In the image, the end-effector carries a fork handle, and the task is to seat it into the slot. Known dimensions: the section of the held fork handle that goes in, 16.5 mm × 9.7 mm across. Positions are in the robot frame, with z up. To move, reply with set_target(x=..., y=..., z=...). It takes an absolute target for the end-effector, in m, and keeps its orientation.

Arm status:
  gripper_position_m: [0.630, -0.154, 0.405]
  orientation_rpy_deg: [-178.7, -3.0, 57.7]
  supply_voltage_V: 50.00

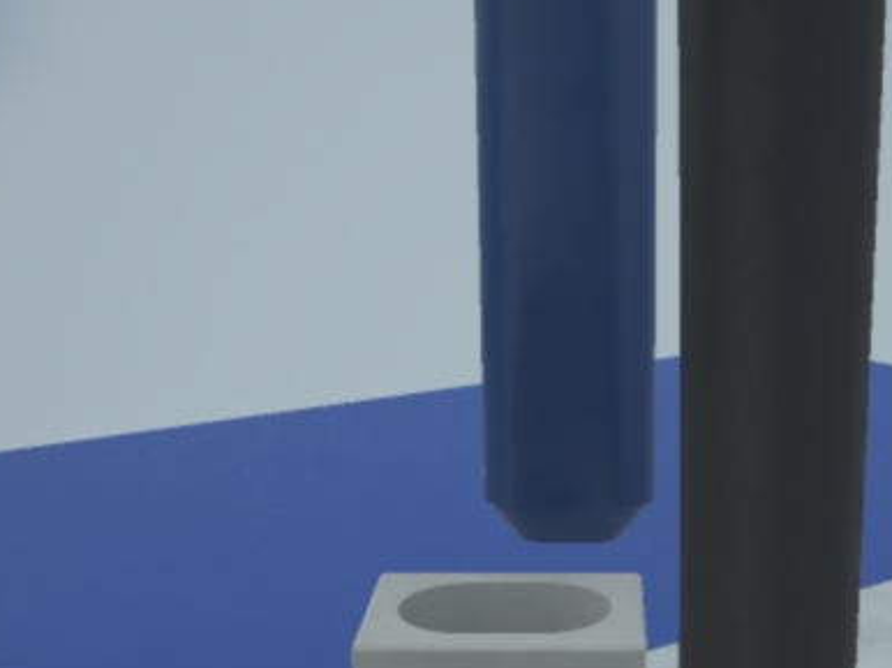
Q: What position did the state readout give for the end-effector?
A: [0.630, -0.154, 0.405]
